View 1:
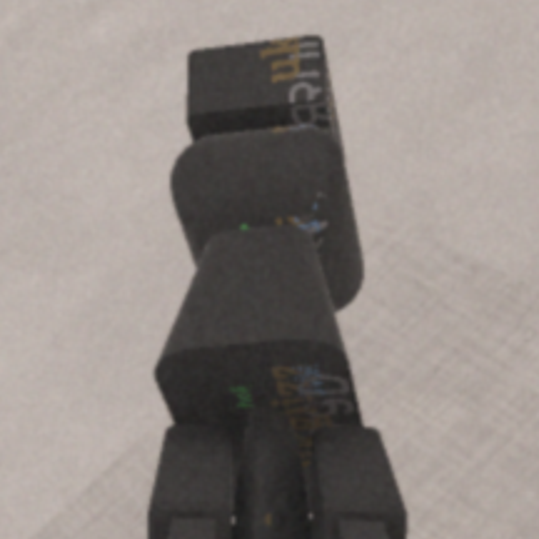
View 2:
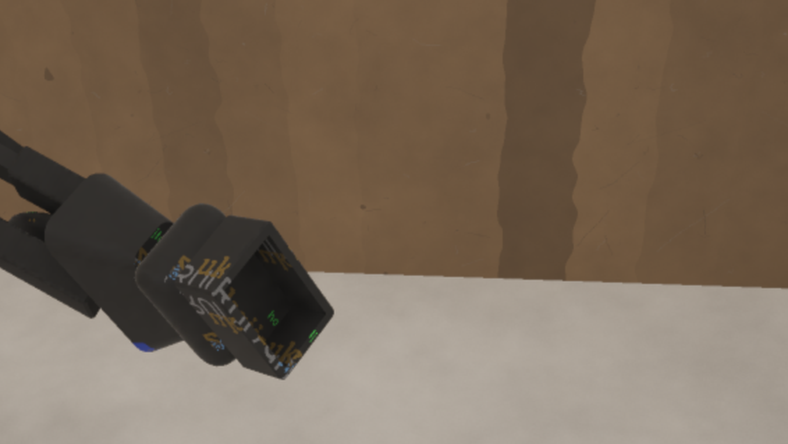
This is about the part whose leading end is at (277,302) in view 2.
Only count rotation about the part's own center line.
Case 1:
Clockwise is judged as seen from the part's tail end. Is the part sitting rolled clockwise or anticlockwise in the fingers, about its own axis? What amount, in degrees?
10 degrees anticlockwise

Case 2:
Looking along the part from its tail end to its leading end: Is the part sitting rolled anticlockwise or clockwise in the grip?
anticlockwise

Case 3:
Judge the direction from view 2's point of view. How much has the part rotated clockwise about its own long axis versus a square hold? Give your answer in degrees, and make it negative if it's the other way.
10
